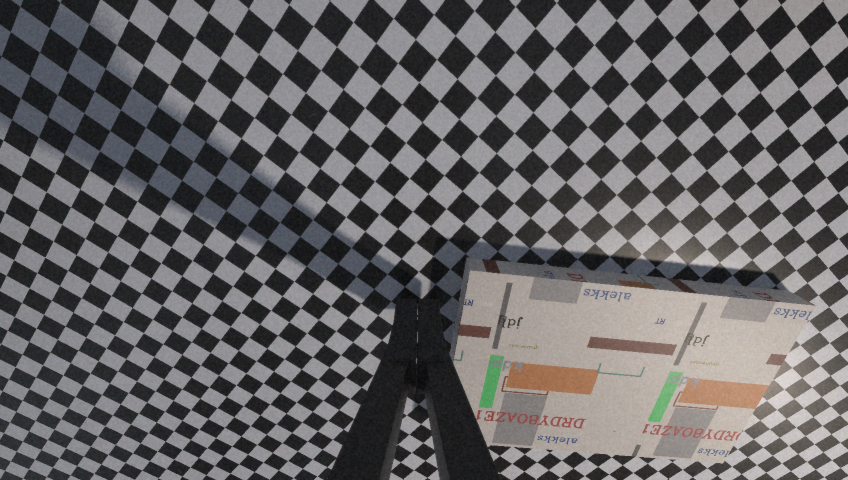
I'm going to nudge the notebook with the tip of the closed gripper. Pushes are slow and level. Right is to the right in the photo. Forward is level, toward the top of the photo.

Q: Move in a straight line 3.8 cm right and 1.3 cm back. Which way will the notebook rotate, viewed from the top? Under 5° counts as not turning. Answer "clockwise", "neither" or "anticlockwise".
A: neither
